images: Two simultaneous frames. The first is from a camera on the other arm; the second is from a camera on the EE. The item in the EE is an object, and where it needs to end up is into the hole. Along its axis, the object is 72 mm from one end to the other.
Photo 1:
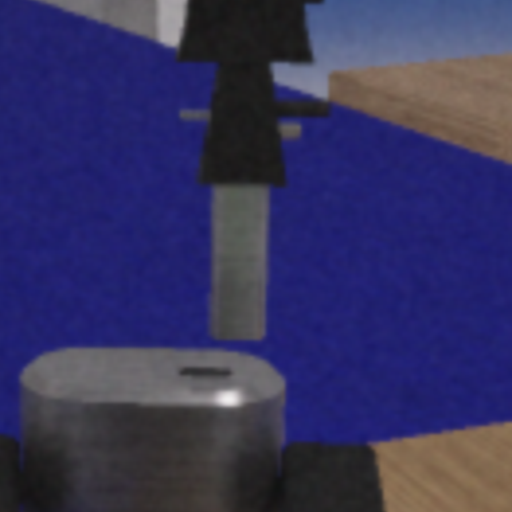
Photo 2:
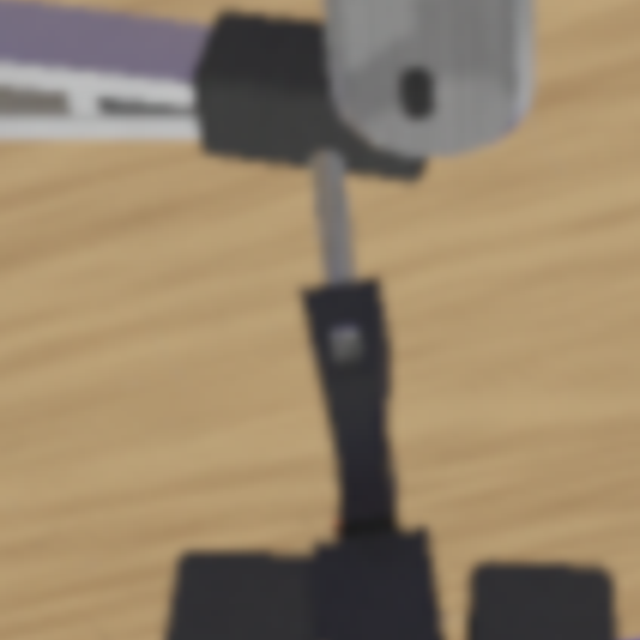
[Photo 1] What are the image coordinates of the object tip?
[237, 337]

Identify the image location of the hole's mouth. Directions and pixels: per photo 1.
[205, 372]

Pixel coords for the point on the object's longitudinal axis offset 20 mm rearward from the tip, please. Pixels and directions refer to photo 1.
[242, 132]

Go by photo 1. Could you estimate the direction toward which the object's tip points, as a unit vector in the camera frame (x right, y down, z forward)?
[-0.02, 0.97, 0.22]

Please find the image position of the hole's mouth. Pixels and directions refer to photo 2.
[417, 93]

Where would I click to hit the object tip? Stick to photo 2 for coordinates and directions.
[328, 175]

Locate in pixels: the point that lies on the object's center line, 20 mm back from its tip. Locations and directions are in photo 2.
[352, 369]

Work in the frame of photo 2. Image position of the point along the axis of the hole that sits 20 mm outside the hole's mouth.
[410, 286]

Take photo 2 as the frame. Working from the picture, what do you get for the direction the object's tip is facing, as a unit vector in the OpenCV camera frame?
[-0.08, -0.78, 0.62]

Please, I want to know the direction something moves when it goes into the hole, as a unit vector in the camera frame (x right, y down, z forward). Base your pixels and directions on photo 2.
[0.05, -0.80, 0.60]

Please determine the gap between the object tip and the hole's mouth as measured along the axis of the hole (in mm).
5.9 mm

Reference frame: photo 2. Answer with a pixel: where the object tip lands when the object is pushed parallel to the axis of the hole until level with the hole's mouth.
[331, 121]

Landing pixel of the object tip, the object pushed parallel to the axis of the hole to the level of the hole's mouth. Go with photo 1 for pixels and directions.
[234, 394]

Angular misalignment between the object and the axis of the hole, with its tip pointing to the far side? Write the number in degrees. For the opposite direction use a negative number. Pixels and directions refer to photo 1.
-7.6

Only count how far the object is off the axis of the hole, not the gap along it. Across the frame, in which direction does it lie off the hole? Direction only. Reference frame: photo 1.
right

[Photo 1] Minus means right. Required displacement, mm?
3.0 mm

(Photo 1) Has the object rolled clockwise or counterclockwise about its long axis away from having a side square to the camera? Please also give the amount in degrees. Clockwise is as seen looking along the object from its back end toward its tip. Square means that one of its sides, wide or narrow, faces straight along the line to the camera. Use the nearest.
Hard to tell from this view: probably between 7.0 deg clockwise and 26.0 deg counterclockwise. I'd look again from closer, or from another side.

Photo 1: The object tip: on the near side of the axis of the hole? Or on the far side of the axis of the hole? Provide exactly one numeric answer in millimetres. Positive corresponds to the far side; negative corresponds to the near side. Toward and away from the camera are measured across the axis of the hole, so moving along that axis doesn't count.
-6.7
